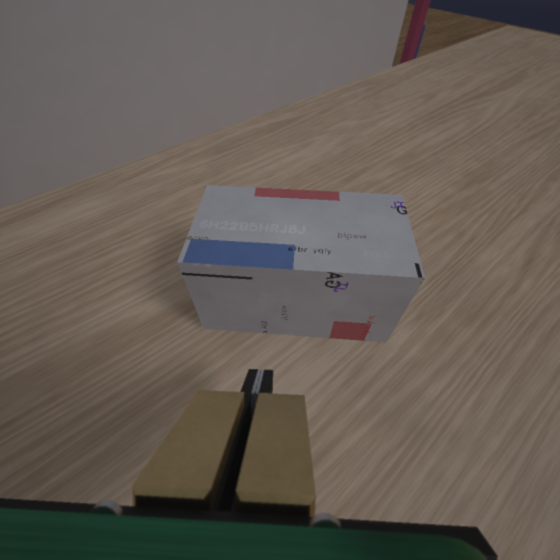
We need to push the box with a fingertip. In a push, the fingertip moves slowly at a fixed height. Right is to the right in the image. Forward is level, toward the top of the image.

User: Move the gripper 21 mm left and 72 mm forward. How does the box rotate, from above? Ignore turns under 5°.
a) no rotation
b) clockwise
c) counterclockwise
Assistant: b

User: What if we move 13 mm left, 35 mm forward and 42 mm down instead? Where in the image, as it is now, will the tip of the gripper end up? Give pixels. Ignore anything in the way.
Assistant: (245, 353)

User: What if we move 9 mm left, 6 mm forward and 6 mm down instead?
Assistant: (241, 381)
